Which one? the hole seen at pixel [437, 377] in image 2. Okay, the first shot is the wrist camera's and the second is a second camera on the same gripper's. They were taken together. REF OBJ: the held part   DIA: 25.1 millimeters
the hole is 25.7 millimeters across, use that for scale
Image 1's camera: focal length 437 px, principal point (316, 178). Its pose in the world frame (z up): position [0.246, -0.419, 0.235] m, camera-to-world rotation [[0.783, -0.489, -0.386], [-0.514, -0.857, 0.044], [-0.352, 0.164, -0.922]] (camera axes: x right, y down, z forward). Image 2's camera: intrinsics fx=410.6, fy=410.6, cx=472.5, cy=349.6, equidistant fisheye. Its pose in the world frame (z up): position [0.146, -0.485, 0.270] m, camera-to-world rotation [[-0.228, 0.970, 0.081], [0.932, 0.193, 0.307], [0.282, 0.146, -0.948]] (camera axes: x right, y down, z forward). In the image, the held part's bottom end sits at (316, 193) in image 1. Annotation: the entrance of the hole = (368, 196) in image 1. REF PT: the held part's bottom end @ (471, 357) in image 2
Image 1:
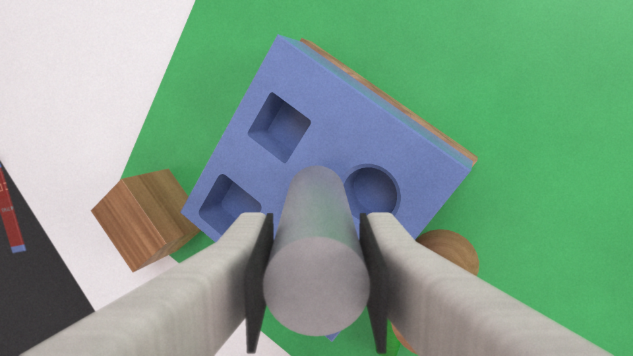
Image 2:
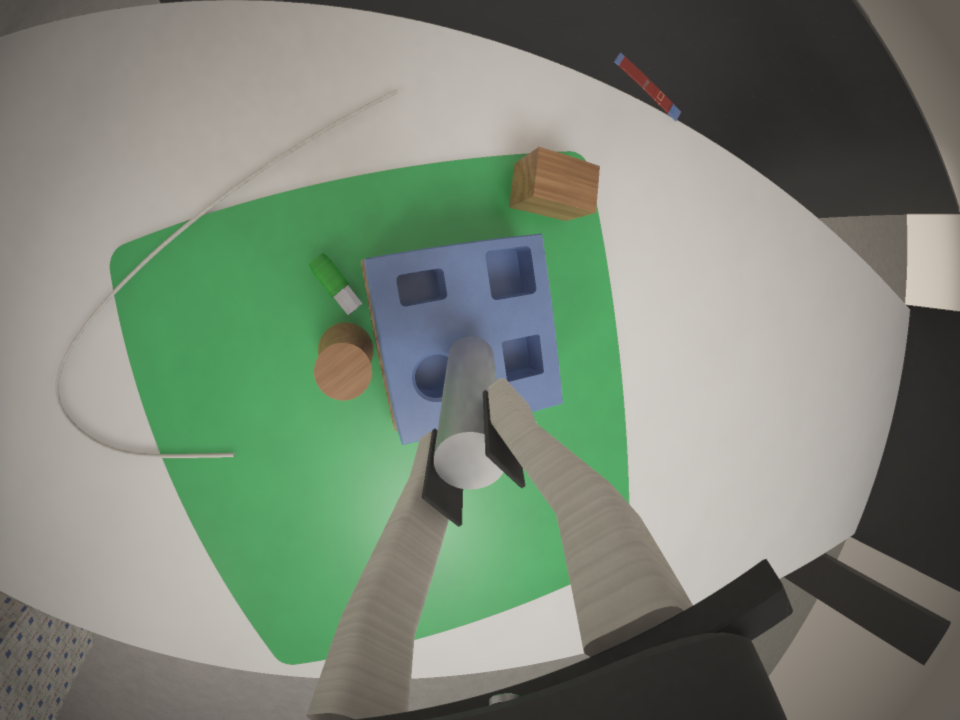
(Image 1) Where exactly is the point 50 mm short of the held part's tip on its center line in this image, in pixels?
(316, 228)
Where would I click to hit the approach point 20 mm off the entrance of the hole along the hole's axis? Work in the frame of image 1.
(356, 205)
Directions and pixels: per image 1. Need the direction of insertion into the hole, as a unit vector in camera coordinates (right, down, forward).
[0.35, -0.16, 0.92]
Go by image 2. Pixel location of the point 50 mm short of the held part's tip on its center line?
(470, 401)
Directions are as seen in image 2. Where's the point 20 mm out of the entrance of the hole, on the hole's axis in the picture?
(445, 385)
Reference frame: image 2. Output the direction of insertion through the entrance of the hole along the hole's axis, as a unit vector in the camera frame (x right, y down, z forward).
[-0.28, -0.15, 0.95]
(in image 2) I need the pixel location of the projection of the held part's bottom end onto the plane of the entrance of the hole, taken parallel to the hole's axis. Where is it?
(465, 354)
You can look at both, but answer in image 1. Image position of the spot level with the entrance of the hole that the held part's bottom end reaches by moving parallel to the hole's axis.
(325, 188)
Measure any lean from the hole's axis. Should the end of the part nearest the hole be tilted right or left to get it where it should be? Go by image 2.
left
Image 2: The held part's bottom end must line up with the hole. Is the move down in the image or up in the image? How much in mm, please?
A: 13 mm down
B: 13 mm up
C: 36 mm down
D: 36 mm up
A
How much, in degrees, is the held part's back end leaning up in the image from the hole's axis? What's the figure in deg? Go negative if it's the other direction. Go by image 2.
-13
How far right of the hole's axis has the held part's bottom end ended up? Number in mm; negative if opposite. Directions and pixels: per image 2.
+17
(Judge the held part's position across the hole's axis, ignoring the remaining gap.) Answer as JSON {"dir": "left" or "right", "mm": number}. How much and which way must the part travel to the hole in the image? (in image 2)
{"dir": "left", "mm": 17}
